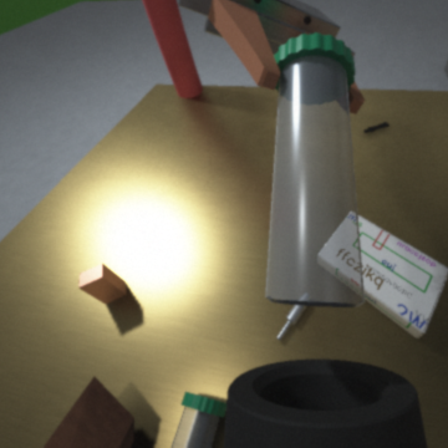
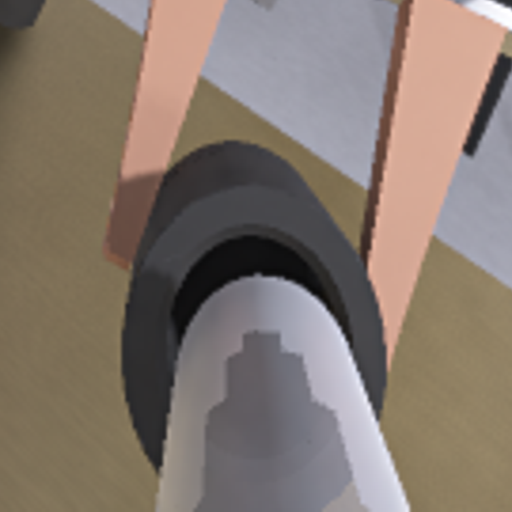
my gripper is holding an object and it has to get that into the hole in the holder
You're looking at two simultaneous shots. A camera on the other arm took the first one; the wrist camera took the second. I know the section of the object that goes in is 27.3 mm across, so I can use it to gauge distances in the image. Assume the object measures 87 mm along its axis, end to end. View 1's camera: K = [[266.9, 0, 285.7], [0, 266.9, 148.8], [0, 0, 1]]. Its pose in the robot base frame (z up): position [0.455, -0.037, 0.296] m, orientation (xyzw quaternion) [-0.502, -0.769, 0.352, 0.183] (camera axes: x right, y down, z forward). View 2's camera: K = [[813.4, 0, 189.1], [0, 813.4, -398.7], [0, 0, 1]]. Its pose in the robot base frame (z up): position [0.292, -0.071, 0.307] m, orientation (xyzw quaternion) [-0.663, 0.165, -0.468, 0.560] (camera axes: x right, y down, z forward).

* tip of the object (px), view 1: (314, 303)
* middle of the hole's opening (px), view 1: (319, 381)
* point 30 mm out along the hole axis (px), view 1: (312, 253)
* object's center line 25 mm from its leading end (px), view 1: (313, 213)
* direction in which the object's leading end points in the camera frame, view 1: [-0.04, 0.89, -0.45]
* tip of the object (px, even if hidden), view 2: (265, 389)
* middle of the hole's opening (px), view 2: (254, 346)
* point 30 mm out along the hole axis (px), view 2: (273, 430)
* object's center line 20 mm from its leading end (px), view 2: (272, 452)
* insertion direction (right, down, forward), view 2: [-0.02, 0.44, 0.90]
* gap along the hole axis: 17 mm
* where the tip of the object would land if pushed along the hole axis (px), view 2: (255, 346)
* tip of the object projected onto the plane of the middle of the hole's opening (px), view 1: (318, 382)
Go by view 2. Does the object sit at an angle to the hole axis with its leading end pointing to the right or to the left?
right
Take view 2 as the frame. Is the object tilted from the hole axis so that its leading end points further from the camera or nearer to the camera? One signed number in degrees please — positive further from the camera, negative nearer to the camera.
2
